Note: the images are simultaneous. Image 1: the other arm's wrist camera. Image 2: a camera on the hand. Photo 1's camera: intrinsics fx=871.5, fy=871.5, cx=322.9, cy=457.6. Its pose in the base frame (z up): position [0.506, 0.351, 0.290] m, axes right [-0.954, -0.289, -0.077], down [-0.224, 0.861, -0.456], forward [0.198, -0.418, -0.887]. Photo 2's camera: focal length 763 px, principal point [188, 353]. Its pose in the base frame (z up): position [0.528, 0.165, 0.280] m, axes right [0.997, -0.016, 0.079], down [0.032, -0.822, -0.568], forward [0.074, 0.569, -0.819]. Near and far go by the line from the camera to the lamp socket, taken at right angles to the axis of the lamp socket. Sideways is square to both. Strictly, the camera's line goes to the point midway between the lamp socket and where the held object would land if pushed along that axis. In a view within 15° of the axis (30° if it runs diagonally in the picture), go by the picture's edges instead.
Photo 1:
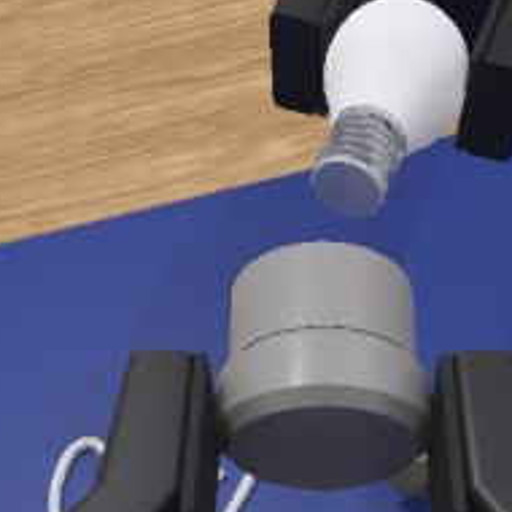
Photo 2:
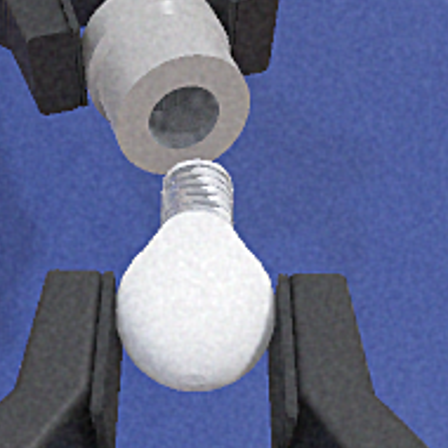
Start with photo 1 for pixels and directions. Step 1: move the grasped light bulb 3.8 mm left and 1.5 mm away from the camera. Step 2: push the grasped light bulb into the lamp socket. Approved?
Not yet. Swing the grasped light bulb's rear end 19 degrees left and 3 degrees towards the camera, pivoting on its leading end. Then make that move, and guide it straight in.
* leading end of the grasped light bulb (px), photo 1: [346, 190]
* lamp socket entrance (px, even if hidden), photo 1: [322, 300]
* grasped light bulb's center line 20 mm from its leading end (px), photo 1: [385, 102]
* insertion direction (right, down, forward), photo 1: [0.01, 0.90, -0.43]
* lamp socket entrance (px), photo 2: [184, 118]
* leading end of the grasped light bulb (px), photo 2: [197, 184]
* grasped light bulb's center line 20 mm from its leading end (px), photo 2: [196, 278]
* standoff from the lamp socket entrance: 18.9 mm
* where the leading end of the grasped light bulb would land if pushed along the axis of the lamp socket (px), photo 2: [164, 115]
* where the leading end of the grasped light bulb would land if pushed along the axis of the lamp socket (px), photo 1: [349, 293]

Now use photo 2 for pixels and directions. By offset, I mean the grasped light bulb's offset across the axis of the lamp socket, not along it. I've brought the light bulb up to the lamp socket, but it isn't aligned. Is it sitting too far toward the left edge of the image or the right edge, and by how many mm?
The left edge, 3.0 mm

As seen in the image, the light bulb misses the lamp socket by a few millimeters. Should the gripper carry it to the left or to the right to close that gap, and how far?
To the right, 3.0 mm
